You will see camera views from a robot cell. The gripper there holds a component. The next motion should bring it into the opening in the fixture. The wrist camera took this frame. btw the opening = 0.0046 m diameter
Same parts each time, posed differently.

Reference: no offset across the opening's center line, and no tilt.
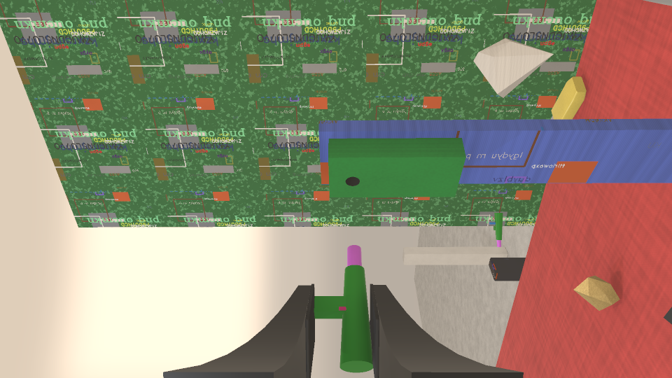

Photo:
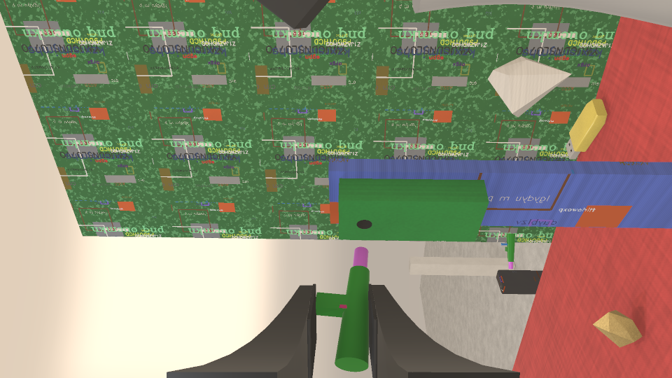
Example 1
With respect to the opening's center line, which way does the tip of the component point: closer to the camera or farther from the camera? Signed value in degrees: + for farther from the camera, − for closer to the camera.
3

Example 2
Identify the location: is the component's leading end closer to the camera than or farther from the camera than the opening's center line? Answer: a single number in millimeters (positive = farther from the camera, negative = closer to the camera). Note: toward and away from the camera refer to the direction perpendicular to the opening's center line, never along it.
2.5

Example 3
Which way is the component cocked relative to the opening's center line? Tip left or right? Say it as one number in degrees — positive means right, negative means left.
4

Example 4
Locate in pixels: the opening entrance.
(364, 224)

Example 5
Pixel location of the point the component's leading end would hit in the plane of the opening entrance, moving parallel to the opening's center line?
(361, 229)

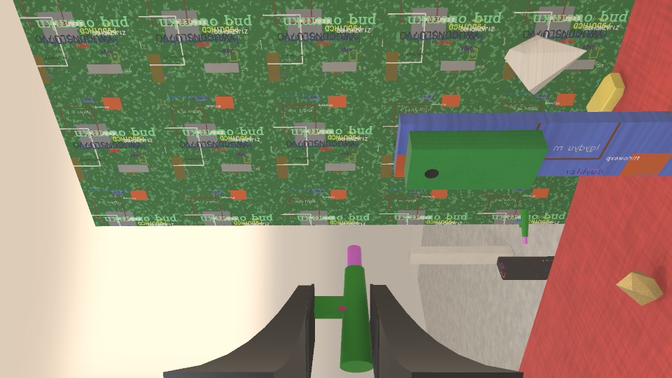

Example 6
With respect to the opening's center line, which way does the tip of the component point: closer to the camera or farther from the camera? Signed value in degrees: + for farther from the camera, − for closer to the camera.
0

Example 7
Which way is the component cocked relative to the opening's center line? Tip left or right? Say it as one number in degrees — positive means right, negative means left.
0

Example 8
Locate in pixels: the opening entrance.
(431, 173)

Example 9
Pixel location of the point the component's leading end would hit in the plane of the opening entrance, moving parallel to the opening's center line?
(352, 174)
